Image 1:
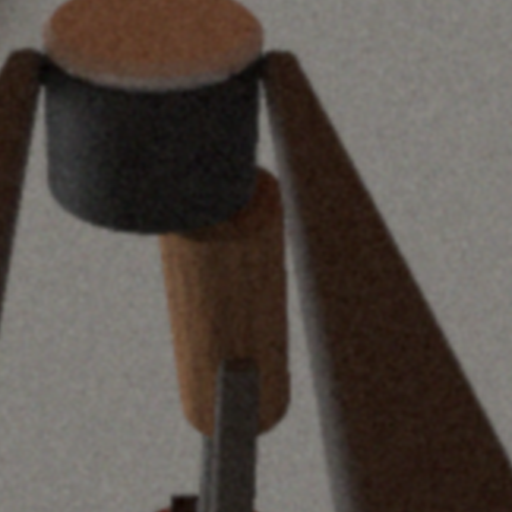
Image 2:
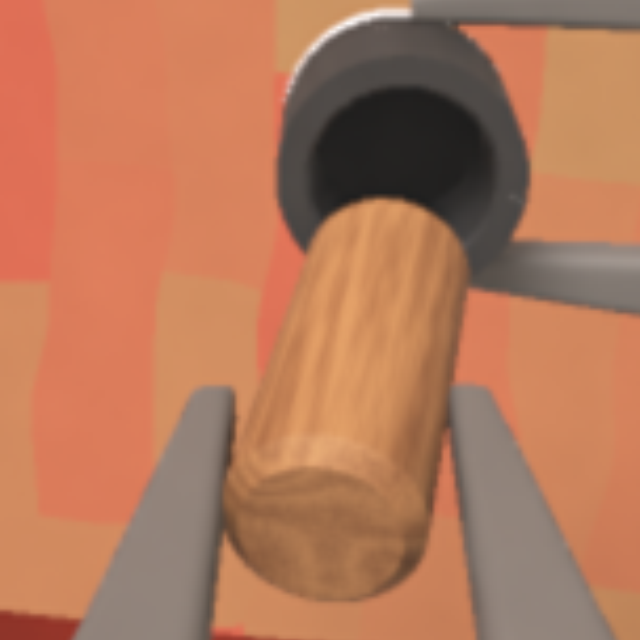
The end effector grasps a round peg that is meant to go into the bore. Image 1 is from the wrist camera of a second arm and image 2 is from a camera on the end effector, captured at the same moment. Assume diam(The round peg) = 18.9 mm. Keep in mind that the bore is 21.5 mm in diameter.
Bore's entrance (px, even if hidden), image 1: [151, 176]
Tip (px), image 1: [218, 188]
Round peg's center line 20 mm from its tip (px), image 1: [226, 285]
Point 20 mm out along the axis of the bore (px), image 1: [151, 290]
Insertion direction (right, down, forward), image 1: [0.02, -0.93, -0.37]
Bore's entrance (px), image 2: [403, 180]
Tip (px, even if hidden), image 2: [389, 266]
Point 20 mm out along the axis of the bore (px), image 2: [410, 245]
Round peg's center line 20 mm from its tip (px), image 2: [366, 357]
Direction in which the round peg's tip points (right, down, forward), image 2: [0.10, -0.48, 0.87]
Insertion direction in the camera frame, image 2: [-0.05, -0.40, 0.92]
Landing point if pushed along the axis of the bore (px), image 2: [388, 257]
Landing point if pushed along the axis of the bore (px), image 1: [218, 171]

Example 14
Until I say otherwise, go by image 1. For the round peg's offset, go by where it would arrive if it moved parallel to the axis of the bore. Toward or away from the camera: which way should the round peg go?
Toward the camera

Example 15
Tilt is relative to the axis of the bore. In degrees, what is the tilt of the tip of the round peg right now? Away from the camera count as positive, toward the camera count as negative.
-9°

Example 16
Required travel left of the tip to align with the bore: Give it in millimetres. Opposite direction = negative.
9.5

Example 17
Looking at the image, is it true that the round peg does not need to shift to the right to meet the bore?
Yes

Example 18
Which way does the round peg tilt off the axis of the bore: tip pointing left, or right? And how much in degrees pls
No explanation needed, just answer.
5 degrees left

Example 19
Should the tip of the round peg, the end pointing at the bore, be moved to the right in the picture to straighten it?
Yes

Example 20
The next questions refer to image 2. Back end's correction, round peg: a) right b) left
a
